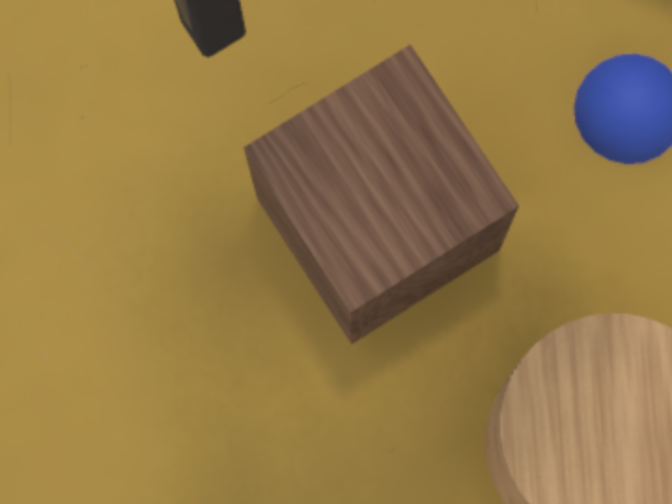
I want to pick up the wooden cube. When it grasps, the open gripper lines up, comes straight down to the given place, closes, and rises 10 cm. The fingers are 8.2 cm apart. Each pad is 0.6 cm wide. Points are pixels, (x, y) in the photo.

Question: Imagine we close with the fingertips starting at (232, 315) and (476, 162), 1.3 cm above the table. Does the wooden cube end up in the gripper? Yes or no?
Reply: Yes
